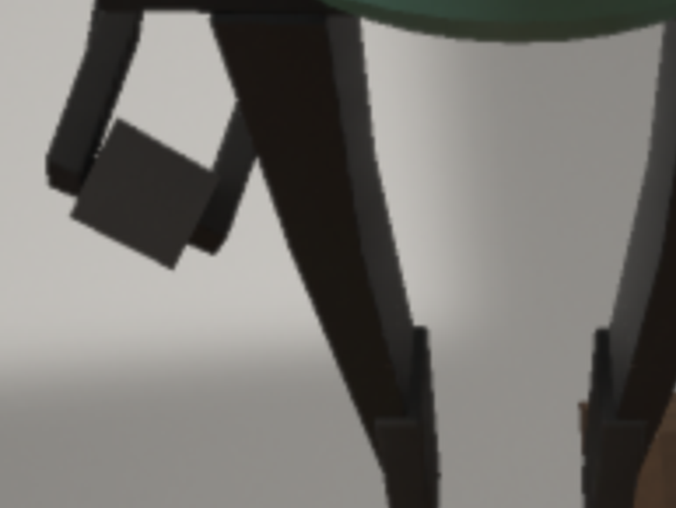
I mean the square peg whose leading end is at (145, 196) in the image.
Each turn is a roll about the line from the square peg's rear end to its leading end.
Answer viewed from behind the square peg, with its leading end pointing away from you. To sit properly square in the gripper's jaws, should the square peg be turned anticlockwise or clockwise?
Clockwise
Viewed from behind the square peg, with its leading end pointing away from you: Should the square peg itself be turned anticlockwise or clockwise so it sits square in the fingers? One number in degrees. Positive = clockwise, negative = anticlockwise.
6
